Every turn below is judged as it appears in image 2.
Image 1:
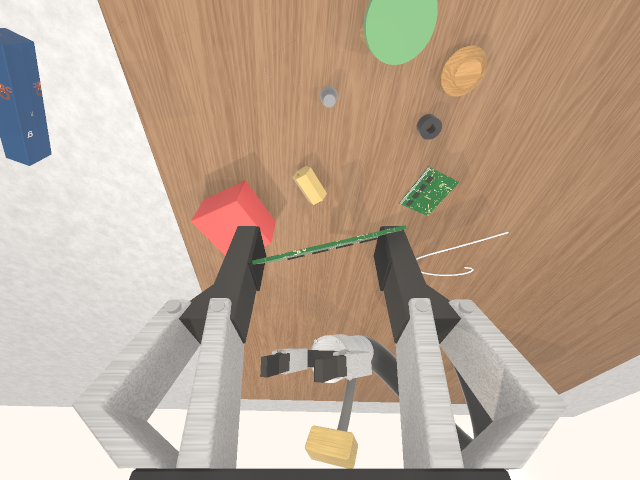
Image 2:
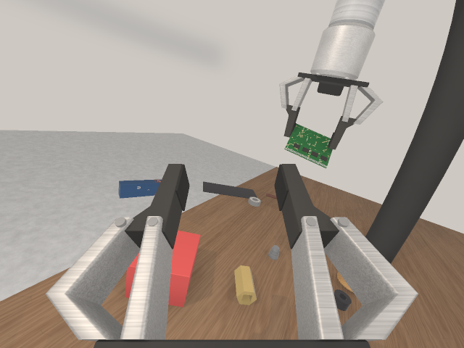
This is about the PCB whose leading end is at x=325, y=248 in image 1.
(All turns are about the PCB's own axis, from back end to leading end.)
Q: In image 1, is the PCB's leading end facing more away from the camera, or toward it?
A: away
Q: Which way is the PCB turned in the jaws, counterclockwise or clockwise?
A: clockwise
